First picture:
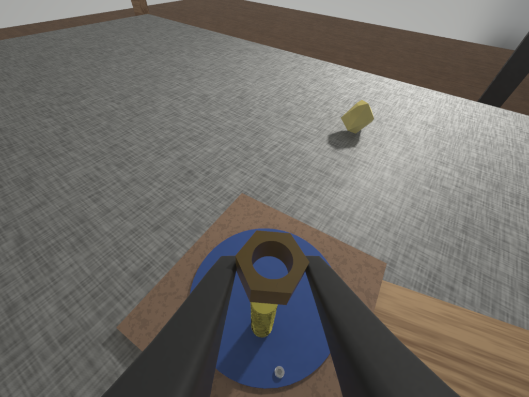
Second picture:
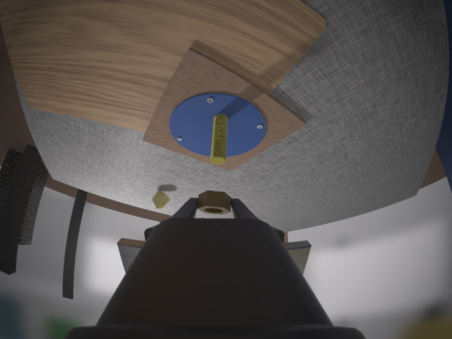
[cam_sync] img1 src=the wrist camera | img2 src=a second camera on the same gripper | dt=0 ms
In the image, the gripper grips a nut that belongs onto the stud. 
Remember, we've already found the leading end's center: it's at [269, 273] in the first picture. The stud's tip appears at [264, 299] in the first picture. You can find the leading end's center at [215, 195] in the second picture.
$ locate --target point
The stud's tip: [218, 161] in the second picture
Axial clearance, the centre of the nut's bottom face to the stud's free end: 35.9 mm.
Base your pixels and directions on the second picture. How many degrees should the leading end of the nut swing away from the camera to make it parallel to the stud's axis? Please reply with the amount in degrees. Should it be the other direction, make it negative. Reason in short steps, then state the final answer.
If it were straight, the nut would be seen about 71° from end-on
It's seen about 71° from end-on
Its back end leans 71 - 71 = 0°
So: 0
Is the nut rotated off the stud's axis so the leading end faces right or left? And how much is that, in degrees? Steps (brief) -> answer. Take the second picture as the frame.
Leading end at [215, 195]
10 mm back along its center line: [214, 206]
If it were straight, that would be at [214, 206]
The difference has a component of 0.5 px left
At about 1.15 px/mm, that's 0.5 / 1.15 = 0.4 mm
Its back end leans asin(0.4 / 10) = 2° that way, so its leading end points right
So: Right, 2°
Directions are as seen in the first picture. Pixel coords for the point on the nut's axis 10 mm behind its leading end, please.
[271, 263]
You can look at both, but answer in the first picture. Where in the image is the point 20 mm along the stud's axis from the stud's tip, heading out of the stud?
[265, 286]
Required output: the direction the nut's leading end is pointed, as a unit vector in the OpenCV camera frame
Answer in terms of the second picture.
[0.06, -0.88, 0.46]
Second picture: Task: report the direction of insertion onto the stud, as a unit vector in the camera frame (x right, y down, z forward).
[0.03, -0.89, 0.46]
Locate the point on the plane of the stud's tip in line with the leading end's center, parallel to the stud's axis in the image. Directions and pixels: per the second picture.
[217, 161]
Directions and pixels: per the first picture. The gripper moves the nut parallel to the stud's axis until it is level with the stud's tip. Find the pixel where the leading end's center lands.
[266, 300]
